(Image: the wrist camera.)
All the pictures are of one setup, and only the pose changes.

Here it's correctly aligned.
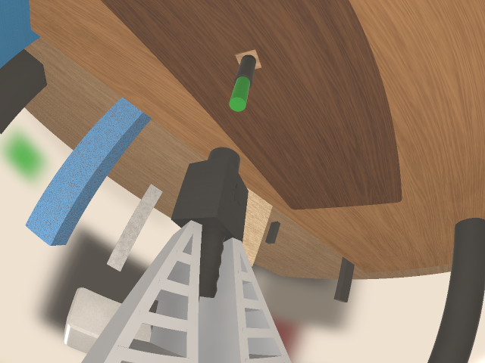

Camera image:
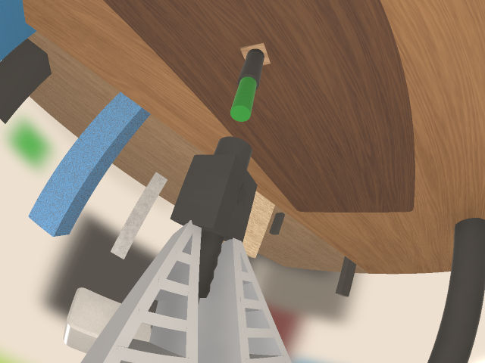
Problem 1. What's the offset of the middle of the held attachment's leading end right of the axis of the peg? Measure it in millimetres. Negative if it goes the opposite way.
1.4
